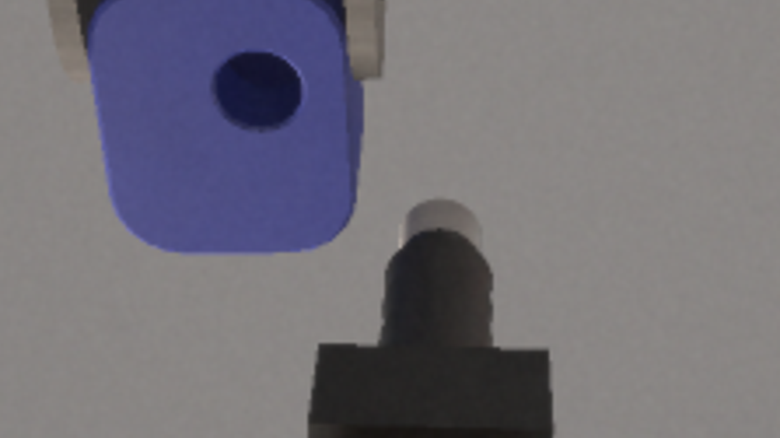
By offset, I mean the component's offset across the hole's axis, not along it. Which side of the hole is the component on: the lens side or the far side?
the far side
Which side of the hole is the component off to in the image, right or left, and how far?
Right, 19 mm
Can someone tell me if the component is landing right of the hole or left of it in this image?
It's landing right of it.
